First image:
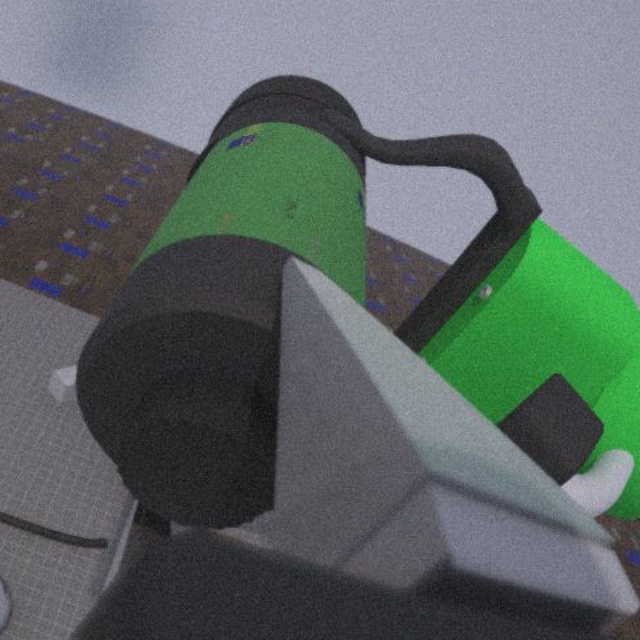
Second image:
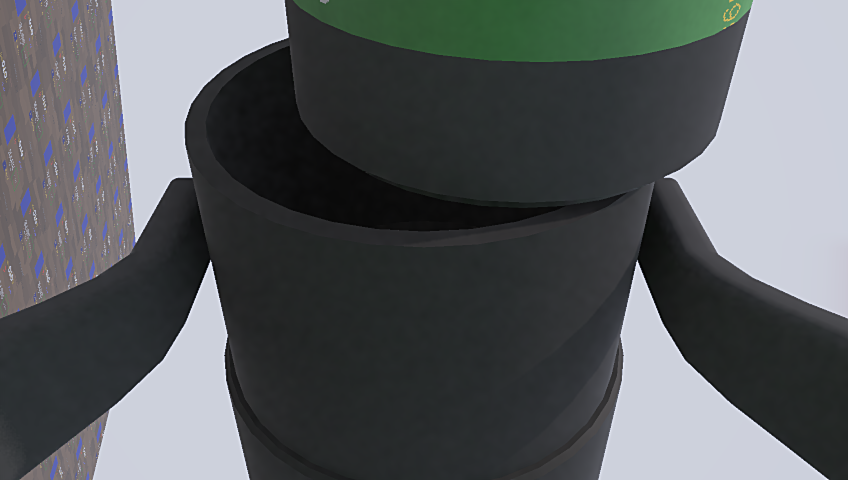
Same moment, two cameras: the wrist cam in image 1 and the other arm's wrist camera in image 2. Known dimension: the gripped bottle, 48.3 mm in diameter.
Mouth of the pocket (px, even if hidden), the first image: (271, 210)
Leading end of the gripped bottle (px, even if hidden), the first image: (285, 185)
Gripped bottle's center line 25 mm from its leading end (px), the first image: (274, 220)
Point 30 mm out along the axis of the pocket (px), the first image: (256, 255)
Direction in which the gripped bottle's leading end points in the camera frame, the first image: [0.20, -0.55, 0.81]
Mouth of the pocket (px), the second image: (423, 103)
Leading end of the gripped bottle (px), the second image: (503, 100)
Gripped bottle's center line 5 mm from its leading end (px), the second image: (506, 61)
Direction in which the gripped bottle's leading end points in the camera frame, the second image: [0.00, 0.79, 0.61]
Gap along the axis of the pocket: 0 mm
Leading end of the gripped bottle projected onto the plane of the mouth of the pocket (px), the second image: (503, 101)
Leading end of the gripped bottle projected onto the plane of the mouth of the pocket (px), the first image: (285, 185)

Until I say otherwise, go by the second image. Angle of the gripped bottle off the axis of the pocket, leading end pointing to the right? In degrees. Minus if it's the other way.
0

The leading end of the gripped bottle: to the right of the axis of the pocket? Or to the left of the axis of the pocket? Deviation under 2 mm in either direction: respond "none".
Right

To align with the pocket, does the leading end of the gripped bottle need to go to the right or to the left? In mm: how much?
9 mm left

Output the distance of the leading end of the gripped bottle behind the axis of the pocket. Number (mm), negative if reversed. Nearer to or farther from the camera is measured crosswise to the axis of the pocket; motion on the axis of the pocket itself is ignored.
1

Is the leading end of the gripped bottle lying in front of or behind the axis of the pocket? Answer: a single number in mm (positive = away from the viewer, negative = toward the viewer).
1
